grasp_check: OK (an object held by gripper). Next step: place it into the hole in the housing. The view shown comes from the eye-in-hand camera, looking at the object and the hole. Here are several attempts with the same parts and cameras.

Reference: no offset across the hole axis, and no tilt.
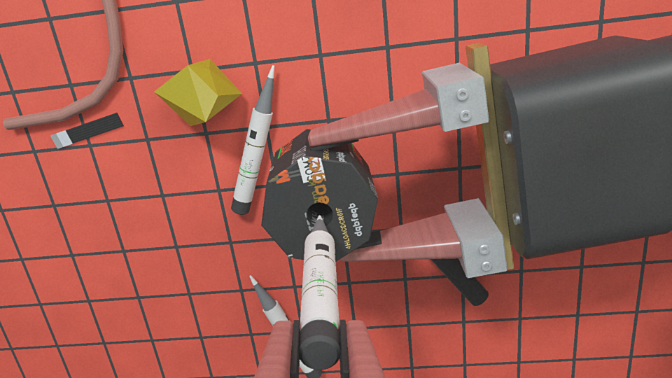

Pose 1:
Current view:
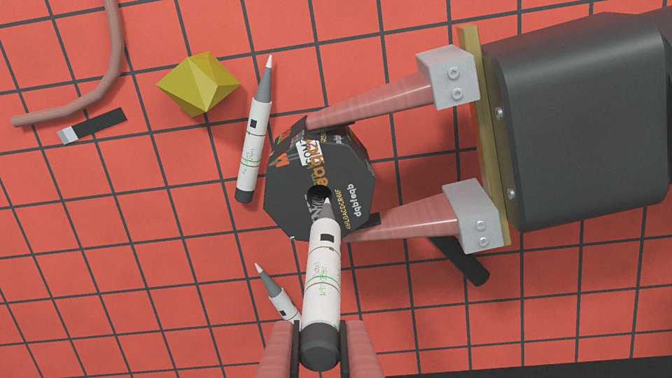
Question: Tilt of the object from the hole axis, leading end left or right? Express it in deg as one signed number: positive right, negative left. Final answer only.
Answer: +2
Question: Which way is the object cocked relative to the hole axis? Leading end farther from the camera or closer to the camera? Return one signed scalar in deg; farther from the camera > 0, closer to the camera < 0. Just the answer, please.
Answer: -6
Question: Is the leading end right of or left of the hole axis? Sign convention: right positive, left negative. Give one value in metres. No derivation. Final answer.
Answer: +0.0033
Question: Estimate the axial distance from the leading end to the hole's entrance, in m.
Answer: 0.0105 m

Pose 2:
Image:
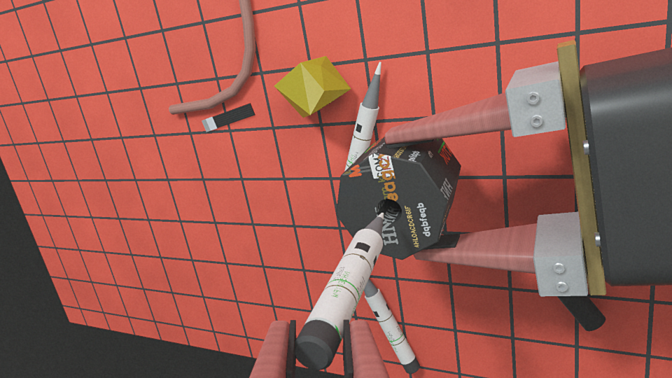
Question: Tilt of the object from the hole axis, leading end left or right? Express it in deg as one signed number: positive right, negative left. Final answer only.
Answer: -3
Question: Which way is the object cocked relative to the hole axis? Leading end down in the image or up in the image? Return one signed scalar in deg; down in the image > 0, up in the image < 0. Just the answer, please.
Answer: 0
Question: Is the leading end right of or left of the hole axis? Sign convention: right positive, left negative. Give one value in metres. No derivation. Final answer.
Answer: +0.0001
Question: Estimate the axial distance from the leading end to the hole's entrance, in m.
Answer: 0.0115 m

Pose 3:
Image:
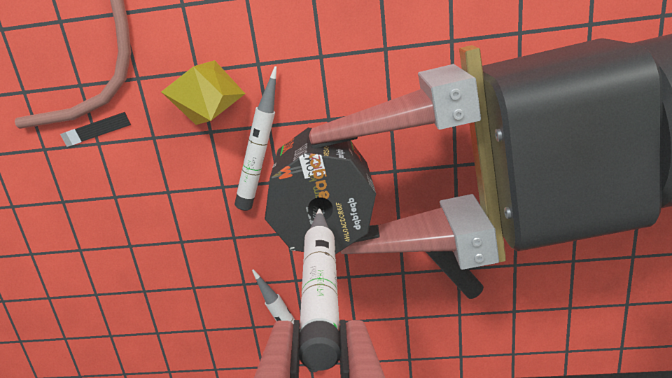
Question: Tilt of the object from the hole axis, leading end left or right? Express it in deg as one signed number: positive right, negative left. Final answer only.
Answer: 0
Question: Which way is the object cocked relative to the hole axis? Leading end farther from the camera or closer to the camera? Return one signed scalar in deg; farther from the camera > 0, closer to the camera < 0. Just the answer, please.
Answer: -2
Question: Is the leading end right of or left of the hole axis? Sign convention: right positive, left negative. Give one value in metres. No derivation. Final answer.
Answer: -0.0004
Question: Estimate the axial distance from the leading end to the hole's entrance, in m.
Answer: 0.0120 m

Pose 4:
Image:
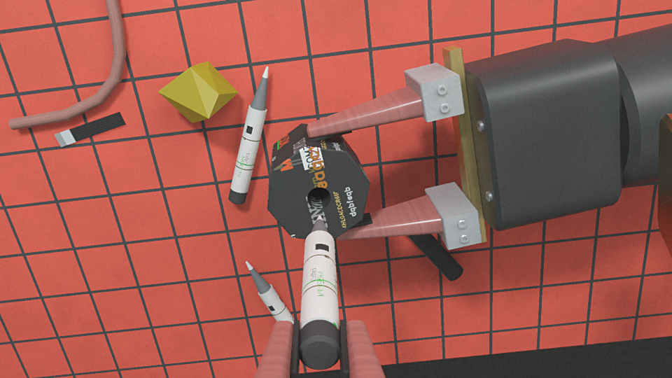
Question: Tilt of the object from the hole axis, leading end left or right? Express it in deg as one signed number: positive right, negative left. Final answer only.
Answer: +4
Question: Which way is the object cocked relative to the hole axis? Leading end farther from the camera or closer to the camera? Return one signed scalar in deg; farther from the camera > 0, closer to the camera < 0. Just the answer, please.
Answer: +1
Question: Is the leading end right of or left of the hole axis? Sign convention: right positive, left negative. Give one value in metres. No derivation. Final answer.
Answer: -0.0012
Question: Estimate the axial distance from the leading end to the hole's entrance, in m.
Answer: 0.0295 m

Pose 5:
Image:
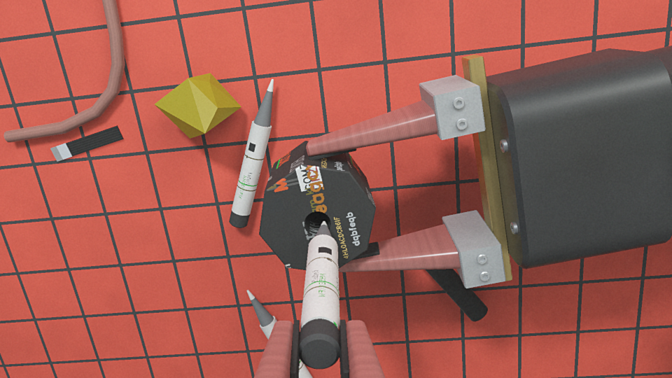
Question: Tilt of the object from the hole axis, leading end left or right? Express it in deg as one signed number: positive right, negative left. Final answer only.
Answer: +1
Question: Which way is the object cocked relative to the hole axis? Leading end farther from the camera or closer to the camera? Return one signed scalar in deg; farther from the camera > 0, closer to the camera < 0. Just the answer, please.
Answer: -1
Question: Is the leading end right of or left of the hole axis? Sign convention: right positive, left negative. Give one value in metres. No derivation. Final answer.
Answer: +0.0027
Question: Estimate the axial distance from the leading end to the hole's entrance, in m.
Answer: 0.0004 m

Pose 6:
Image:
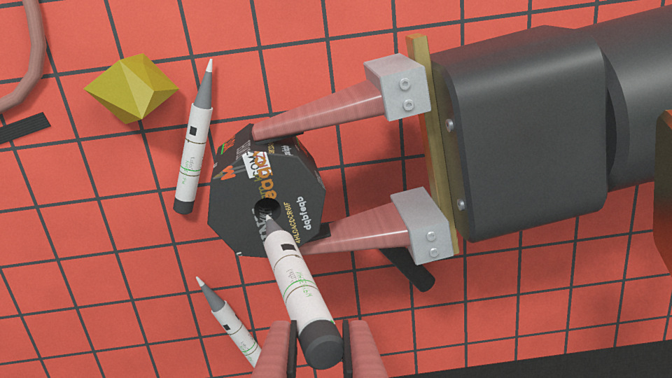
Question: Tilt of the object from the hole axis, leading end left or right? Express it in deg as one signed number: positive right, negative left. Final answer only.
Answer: -8
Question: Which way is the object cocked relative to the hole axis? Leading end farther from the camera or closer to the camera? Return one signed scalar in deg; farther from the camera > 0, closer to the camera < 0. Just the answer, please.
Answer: -1
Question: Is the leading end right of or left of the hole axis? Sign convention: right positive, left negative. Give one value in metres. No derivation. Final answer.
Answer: -0.0003
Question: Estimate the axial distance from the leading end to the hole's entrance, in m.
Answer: 0.0021 m

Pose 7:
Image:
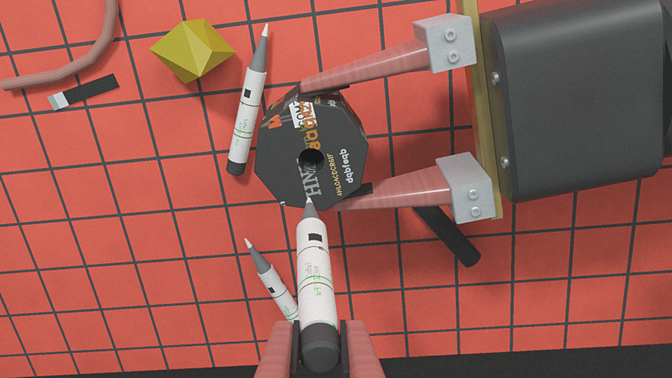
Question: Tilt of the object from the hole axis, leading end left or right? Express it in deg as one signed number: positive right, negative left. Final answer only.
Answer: -3
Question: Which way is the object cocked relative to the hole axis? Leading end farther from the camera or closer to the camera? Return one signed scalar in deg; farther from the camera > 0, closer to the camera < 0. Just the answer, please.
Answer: -6
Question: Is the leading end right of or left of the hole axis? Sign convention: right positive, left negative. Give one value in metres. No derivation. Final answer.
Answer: -0.0002
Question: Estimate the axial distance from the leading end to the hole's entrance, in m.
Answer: 0.0136 m
